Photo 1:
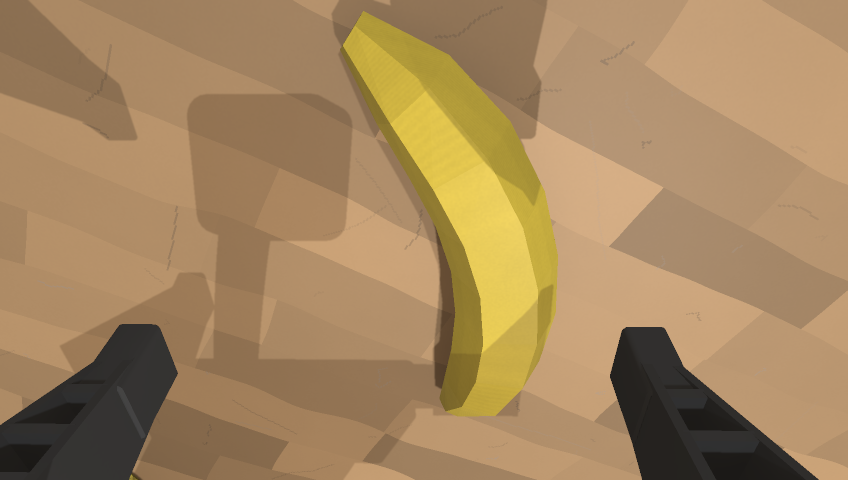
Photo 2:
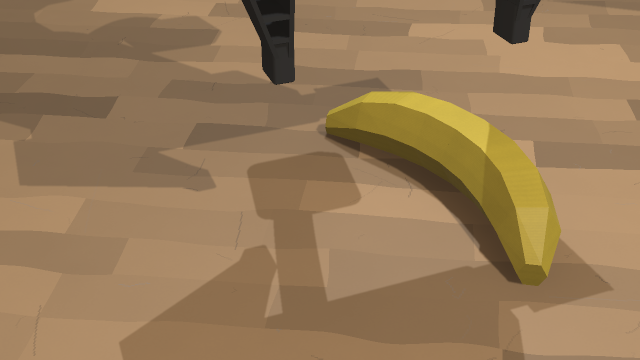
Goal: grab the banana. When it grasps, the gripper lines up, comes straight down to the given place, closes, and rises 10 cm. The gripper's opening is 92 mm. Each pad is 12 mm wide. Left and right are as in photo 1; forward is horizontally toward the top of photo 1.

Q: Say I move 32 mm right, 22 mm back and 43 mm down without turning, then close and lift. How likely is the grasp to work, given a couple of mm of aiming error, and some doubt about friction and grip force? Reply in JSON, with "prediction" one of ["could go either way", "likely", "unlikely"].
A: {"prediction": "could go either way"}
